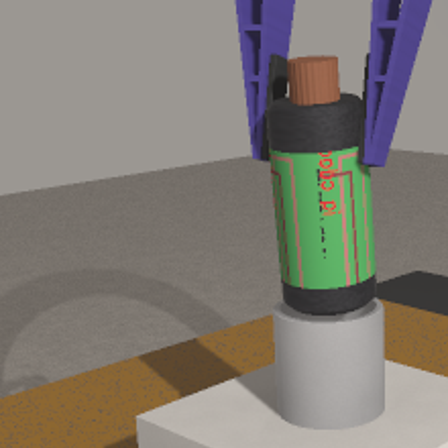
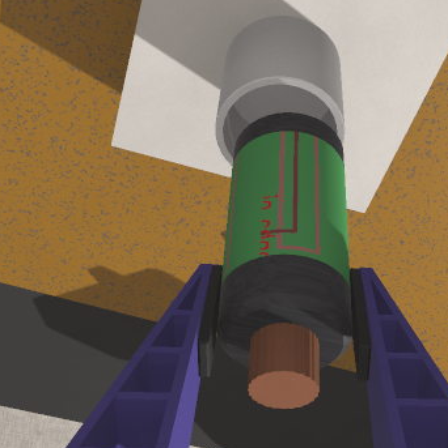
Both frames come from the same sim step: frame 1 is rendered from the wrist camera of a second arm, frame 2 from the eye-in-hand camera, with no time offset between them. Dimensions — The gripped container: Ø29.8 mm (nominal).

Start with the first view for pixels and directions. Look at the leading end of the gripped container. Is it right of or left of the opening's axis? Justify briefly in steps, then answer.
Leading end at (330, 300), opening at (328, 305)
Gap along the axis ≈ 3.1 mm
Pushed straight in, it lands at (330, 309)
Its miss has a component of 2.5 px right
Scale that way ≈ 3.13 px/mm
Offset = 2.5 / 3.13 = 0.8 mm
Answer: right
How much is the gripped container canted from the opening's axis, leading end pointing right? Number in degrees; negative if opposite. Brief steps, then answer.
Leading end at (330, 300)
50 mm back along its center line: (318, 145)
If it were straight, that would be at (325, 142)
The difference has a component of 6.7 px left
At about 3.31 px/mm, that's 6.7 / 3.31 = 2.0 mm
Its tail end leans asin(2.0 / 50) = 2° that way, so its leading end points right
Answer: 2
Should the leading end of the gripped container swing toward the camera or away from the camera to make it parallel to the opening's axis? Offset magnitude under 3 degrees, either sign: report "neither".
toward
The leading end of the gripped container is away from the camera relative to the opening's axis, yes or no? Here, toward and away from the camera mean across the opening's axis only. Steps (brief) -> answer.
The first view: leading end at (330, 300), opening at (328, 305)
The second view: leading end at (288, 151), opening at (280, 134)
Let g be the gap along the axis, d the offset away from the first view's camera, and s the offset to the right in the first view
s ≈ 0.8 mm
In the first view it looks 1.8 mm out along the axis: 0.96 g + 0.29 d = 1.8
In the second view it looks 4.5 mm out along the axis: 0.56 g - 0.73 d - 0.39 s = 4.5
Solving: g = 3.1 mm, d = -4.2 mm
Answer: no
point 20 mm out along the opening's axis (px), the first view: (326, 245)
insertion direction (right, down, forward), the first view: [0.03, 0.97, 0.23]
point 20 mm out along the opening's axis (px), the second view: (278, 178)
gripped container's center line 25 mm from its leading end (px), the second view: (287, 216)
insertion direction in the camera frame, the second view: [0.01, -0.67, 0.74]
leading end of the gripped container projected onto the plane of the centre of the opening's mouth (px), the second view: (289, 144)
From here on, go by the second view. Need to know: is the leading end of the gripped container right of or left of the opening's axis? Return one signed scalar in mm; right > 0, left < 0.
2.6
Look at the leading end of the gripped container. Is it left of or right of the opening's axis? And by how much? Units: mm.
2.6 mm right
